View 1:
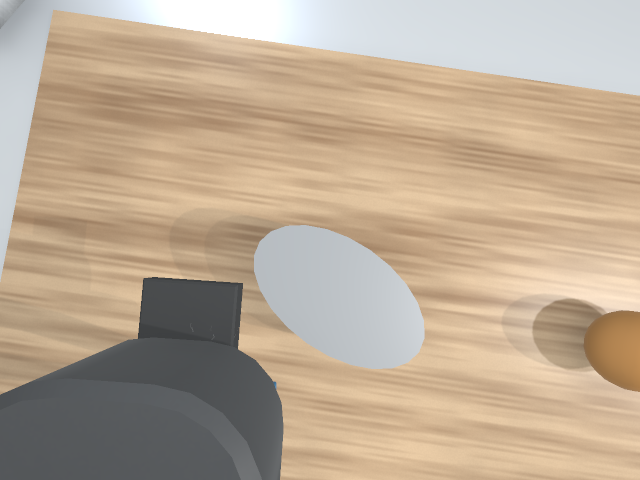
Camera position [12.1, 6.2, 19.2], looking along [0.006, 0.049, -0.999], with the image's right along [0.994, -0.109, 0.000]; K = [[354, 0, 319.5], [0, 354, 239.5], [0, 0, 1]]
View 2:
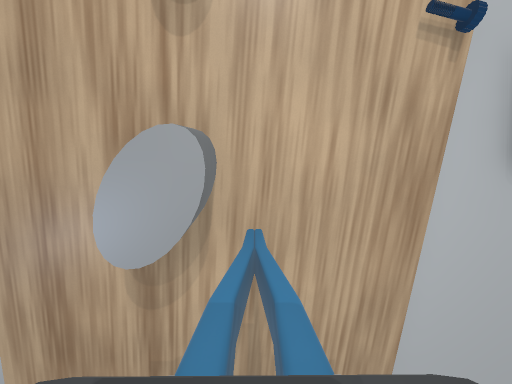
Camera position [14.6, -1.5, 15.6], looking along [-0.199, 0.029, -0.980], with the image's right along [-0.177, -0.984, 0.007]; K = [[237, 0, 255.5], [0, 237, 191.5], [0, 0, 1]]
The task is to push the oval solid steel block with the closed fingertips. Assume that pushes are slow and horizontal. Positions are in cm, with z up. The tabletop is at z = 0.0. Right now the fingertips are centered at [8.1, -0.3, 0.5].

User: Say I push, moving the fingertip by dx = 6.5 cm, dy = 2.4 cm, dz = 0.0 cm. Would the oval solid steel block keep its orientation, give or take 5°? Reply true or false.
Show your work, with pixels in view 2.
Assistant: The push goes from [254, 242] to [197, 152].
In view 2, it goes mostly up.
The center of mass is at [161, 193]. Projected to the push's height, it's at [169, 189].
The push's line passes right of the center of mass.
Pushing up, right of the center of mass, turns it counterclockwise.
Answer: false
